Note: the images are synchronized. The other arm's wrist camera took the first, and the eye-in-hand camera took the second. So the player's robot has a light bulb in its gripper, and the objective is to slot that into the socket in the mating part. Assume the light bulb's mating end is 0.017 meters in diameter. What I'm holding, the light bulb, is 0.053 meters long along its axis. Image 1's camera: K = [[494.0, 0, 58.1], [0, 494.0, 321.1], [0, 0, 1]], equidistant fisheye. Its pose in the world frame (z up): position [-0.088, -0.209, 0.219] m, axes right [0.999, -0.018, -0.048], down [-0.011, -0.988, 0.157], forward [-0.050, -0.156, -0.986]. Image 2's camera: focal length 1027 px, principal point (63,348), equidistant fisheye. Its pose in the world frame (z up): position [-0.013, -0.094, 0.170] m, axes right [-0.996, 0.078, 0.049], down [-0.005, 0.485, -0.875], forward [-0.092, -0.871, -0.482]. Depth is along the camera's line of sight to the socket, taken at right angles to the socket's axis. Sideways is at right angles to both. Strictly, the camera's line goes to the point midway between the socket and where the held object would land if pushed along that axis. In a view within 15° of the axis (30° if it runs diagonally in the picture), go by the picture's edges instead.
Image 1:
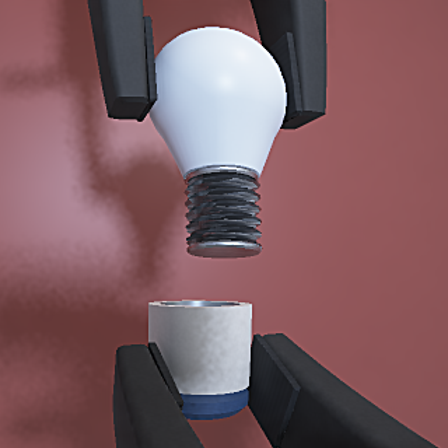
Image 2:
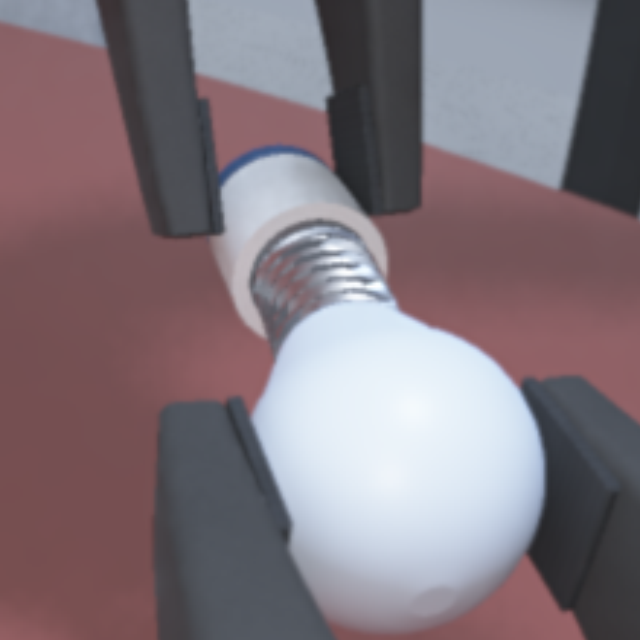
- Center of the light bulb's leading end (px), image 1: (224,253)
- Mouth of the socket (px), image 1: (200,303)
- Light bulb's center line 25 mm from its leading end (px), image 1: (219,143)
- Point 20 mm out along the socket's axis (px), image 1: (199,214)
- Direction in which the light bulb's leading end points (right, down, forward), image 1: [-0.02, 1.00, -0.01]
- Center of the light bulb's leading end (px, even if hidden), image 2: (313,276)
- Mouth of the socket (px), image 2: (311,276)
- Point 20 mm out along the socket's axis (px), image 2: (353,351)
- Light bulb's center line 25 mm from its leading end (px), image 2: (363,404)
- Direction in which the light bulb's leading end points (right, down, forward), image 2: [-0.04, -0.63, 0.78]
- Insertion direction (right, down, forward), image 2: [-0.07, -0.53, 0.84]
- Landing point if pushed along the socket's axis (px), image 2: (291,239)
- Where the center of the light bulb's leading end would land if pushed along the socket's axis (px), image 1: (224,305)
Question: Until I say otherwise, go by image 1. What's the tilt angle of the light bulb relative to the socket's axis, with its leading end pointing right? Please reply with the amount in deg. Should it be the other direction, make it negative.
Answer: 0
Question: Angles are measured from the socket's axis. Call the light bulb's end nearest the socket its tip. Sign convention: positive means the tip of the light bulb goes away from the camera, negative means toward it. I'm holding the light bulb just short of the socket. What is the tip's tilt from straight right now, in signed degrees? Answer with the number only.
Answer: -7
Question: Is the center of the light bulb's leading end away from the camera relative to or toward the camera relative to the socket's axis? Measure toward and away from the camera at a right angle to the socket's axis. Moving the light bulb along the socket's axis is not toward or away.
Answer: Toward
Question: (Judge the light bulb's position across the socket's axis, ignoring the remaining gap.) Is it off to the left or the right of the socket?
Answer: right
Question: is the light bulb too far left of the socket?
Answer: no
